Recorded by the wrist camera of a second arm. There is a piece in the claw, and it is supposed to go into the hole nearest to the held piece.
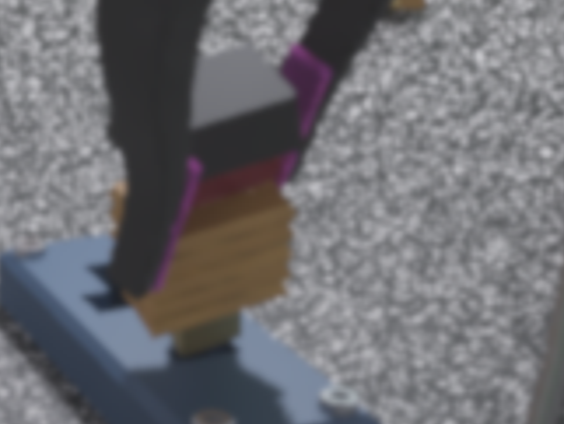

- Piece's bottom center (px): (197, 327)
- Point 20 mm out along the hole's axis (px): (200, 237)
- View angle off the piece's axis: 44.7°
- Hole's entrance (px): (193, 341)
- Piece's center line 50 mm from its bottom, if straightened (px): (216, 47)
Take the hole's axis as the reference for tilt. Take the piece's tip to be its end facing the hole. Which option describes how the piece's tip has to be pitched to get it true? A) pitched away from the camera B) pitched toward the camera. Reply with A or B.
B
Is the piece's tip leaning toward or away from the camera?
It's leaning away from the camera.
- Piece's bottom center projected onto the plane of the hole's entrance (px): (196, 341)
